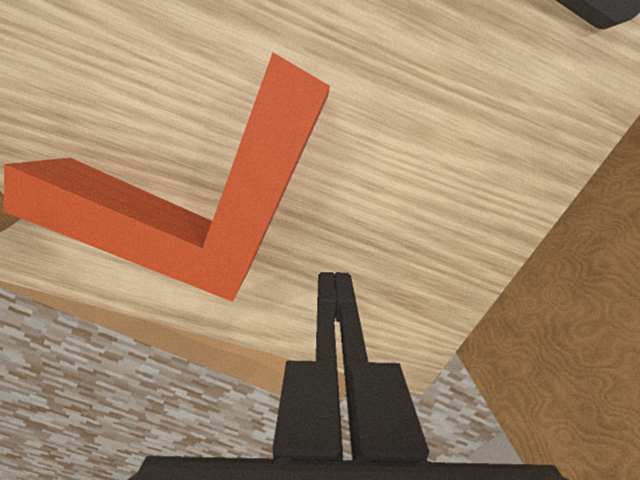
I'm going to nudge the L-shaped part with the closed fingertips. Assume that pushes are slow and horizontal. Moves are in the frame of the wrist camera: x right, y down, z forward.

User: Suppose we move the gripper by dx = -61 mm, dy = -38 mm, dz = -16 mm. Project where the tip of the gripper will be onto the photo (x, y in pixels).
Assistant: (230, 221)

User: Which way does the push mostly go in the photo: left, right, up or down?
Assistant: left

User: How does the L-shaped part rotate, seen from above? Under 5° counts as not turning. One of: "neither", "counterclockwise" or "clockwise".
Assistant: neither

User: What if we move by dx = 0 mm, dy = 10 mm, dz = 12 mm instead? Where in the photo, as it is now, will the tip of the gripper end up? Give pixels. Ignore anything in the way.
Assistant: (333, 293)

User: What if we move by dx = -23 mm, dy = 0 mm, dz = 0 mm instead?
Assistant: (298, 282)

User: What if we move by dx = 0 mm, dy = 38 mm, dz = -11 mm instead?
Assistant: (334, 348)

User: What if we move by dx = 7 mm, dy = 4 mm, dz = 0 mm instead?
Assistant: (345, 288)
